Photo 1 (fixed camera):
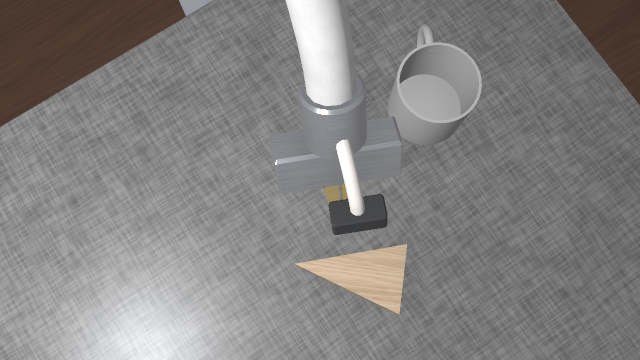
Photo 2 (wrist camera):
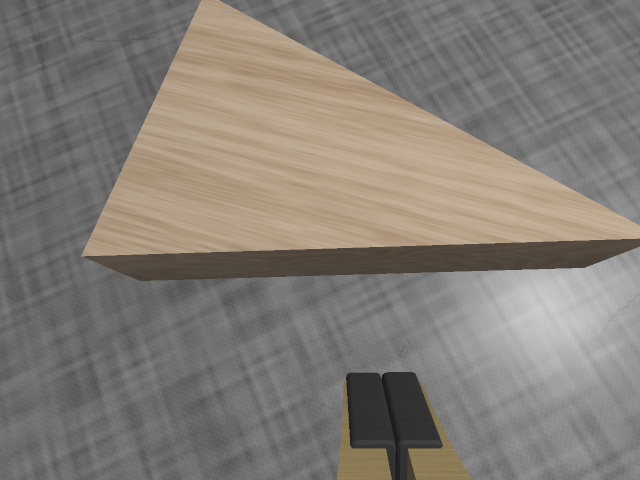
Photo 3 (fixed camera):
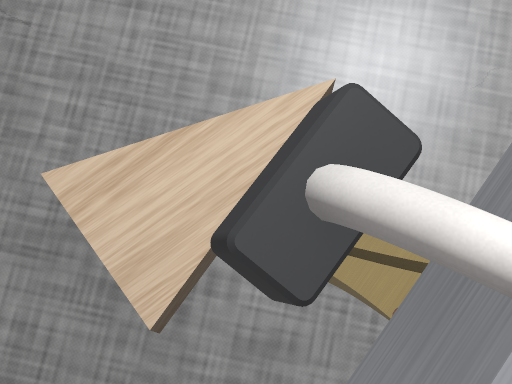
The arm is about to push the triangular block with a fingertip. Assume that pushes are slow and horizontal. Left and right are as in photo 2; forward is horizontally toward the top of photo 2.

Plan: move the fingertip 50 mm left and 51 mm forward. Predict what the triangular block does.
It slides, and turns clockwise by about 25° (seen from above).

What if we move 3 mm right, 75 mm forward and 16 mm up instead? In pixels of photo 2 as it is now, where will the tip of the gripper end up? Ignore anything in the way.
(388, 87)

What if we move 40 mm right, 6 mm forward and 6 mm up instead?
(567, 381)
